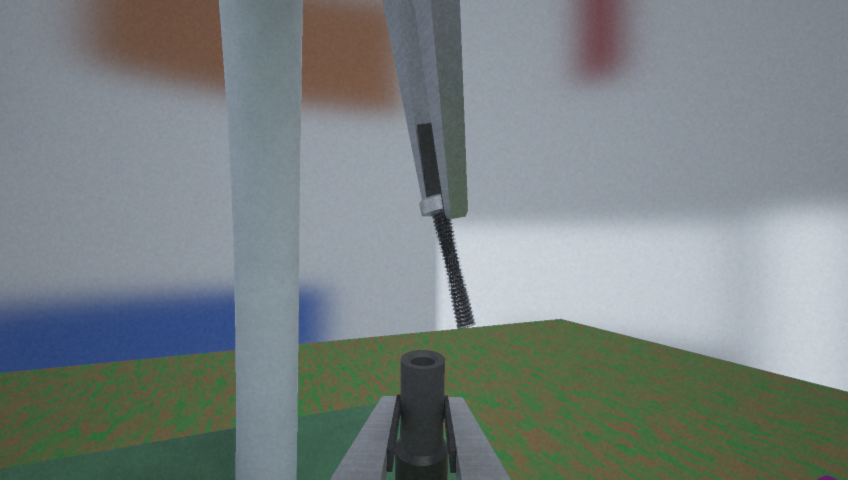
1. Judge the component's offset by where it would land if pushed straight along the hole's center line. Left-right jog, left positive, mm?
12.3 mm
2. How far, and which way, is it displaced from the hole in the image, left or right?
12.3 mm right
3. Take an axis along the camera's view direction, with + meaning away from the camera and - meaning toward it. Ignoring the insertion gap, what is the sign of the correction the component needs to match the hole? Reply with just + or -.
-
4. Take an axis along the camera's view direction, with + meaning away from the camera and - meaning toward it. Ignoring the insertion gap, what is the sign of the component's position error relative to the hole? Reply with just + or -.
+
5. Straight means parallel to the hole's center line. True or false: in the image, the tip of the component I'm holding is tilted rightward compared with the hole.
True
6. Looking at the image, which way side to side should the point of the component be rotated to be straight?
Left
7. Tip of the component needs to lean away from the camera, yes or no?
Yes
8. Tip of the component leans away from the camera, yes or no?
No
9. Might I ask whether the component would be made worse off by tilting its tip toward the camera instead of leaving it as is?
Yes
